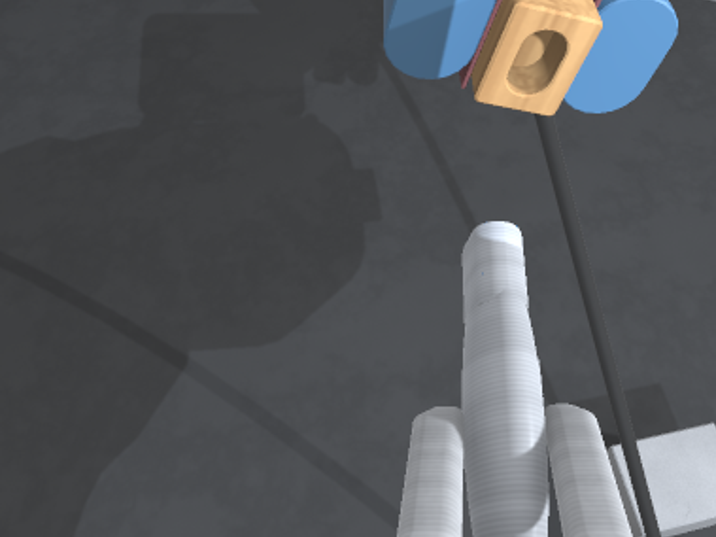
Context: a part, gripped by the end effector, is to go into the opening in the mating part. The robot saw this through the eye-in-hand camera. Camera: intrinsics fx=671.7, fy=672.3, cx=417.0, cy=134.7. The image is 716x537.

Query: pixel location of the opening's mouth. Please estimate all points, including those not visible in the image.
[536, 64]
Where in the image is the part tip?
[490, 241]
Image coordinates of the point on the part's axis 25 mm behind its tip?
[504, 461]
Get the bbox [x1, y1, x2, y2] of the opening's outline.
[507, 31, 567, 95]
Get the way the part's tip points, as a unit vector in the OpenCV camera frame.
[0.01, -0.79, 0.61]
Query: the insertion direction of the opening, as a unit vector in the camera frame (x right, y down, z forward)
[-0.03, -0.68, 0.73]
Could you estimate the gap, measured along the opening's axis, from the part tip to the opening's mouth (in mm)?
21.7 mm
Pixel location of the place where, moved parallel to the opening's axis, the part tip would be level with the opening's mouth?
[474, 124]
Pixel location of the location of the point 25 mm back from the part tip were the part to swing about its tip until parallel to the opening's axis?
[520, 447]
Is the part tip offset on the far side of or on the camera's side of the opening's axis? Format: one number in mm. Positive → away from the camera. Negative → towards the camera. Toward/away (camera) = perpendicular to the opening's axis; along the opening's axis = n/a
8.5
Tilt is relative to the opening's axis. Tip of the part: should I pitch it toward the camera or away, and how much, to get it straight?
Away, 9°
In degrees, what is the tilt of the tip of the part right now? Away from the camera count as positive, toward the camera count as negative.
-9°
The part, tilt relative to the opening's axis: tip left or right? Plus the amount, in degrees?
Right, 5 deg
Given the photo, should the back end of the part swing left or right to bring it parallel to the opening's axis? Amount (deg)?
Right, 5 deg
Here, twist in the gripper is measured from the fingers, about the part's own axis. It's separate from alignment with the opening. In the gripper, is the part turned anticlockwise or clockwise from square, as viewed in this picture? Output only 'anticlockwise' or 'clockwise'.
clockwise
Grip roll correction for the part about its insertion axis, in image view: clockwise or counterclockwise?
counterclockwise
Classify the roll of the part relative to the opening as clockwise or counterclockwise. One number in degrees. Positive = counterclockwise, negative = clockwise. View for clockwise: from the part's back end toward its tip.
5
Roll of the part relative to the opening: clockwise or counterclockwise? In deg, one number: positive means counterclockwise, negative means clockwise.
5
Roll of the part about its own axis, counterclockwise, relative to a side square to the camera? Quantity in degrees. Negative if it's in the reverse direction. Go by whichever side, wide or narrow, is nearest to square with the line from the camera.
-18
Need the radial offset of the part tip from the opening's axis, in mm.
13.4 mm
